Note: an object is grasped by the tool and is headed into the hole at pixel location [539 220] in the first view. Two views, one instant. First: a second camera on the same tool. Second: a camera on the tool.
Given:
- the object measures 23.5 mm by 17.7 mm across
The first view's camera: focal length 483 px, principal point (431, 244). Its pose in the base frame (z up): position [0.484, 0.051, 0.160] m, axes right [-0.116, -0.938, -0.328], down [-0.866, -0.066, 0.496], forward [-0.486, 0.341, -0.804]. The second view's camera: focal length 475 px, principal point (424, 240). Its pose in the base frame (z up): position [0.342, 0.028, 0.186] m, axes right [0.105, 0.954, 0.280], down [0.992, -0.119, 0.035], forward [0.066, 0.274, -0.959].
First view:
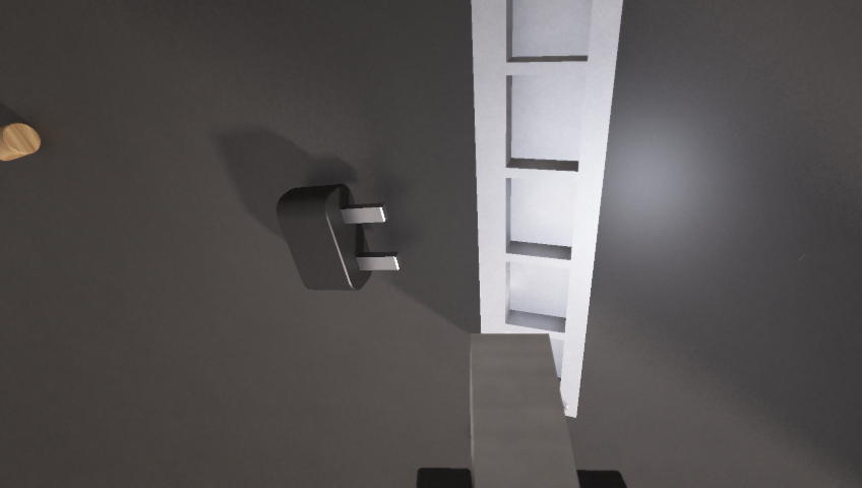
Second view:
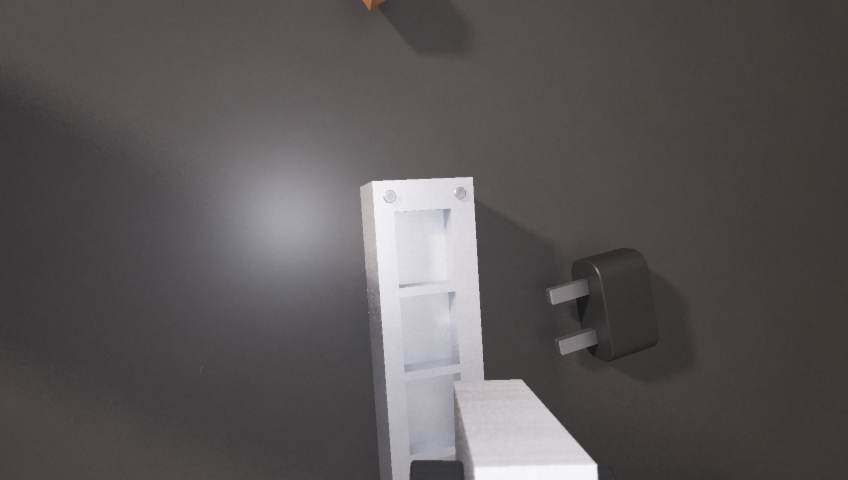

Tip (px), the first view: (506, 366)
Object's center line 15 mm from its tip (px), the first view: (512, 421)
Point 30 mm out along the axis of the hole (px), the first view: (521, 273)
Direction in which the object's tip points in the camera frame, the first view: [0.04, -0.61, 0.79]
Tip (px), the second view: (488, 426)
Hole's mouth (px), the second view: (435, 413)
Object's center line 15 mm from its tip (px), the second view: (497, 448)
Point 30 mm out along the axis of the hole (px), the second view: (466, 452)
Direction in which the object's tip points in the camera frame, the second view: [0.00, 0.07, 1.00]
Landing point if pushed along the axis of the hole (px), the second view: (433, 371)
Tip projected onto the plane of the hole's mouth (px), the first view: (536, 262)

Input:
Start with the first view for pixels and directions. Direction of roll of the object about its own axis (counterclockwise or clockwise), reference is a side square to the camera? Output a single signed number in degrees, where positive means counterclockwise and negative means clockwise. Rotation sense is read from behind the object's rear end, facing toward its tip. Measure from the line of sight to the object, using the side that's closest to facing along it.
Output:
-7

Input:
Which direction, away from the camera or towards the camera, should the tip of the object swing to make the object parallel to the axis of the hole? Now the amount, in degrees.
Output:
4° away

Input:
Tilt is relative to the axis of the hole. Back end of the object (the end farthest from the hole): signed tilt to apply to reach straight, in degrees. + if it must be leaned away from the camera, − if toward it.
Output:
-4°

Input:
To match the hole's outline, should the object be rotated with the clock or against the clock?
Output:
against

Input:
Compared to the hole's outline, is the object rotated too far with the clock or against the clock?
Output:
with

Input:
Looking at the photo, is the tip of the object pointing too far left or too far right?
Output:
It's pointing too far left.

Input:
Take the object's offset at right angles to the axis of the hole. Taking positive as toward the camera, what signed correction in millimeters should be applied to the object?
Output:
+15.0 mm
